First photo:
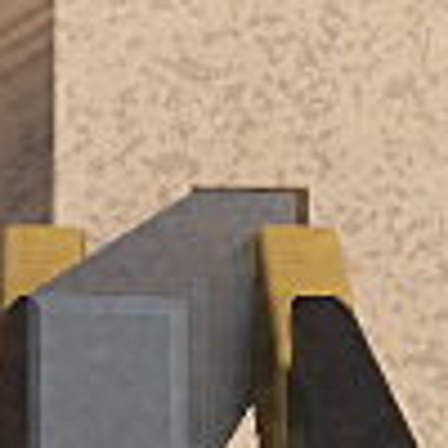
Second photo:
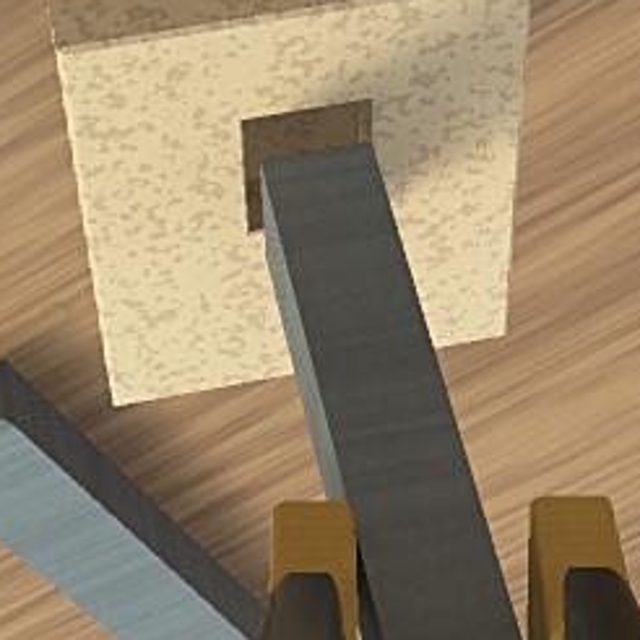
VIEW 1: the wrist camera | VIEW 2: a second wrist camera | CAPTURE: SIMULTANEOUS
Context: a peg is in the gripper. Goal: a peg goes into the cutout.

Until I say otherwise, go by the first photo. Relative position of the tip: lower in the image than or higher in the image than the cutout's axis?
Higher
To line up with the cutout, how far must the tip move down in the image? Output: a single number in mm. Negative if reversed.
1
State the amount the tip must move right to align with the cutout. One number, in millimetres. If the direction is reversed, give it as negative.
0
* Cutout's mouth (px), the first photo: [247, 265]
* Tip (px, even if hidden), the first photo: [245, 259]
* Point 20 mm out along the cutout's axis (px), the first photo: [218, 297]
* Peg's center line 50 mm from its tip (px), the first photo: [152, 356]
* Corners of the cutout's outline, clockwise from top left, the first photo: [189, 187], [307, 189], [306, 344], [188, 340]
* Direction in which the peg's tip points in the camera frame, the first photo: [0.20, 0.01, 0.98]
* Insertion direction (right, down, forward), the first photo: [0.20, 0.01, 0.98]
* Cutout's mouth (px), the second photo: [310, 168]
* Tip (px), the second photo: [315, 193]
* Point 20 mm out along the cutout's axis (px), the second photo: [367, 377]
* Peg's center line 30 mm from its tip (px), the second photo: [406, 524]
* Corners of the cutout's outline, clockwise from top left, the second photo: [242, 121], [373, 99], [373, 212], [250, 233]
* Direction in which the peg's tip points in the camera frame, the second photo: [-0.21, -0.76, 0.62]
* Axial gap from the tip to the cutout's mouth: 2 mm
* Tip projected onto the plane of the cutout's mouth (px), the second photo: [310, 174]
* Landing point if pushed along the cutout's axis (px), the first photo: [247, 256]
